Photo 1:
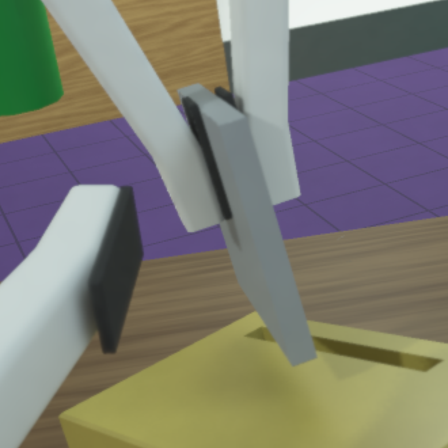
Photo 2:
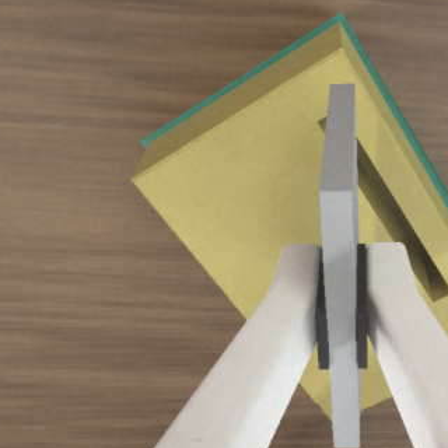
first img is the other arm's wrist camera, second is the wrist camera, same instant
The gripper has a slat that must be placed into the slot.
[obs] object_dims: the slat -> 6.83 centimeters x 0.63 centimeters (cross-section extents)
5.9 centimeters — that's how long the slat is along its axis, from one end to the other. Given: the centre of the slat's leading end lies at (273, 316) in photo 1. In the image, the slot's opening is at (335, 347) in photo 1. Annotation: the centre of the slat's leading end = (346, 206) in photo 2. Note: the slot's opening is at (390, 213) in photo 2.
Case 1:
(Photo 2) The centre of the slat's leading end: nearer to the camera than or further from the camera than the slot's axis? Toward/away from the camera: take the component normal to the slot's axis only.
Nearer

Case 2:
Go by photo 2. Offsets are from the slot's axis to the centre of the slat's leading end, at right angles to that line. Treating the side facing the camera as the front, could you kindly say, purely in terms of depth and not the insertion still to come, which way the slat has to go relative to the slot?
Toward the back

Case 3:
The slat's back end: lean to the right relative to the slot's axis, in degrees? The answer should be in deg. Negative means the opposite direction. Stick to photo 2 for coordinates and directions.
-3

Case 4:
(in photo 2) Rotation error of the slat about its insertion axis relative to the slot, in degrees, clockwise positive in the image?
+29

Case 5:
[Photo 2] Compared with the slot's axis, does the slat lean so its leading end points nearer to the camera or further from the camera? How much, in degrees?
1° nearer
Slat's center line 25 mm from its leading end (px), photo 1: (246, 229)
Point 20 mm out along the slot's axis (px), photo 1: (318, 276)
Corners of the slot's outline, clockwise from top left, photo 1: (243, 336), (261, 326), (444, 359), (425, 372)
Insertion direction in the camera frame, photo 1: [0.22, 0.92, 0.33]
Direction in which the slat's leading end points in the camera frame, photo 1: [0.26, 0.90, 0.36]
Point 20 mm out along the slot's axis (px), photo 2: (395, 247)
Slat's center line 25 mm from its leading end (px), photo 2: (345, 253)
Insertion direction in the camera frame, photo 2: [-0.03, -0.58, 0.82]
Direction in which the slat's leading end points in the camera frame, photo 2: [0.02, -0.60, 0.80]
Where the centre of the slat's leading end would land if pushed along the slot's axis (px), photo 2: (345, 190)
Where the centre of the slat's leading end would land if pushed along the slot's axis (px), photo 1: (282, 351)

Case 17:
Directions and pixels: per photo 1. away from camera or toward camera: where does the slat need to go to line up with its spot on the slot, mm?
toward camera, 5.8 mm

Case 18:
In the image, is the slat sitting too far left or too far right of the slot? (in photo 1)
Left
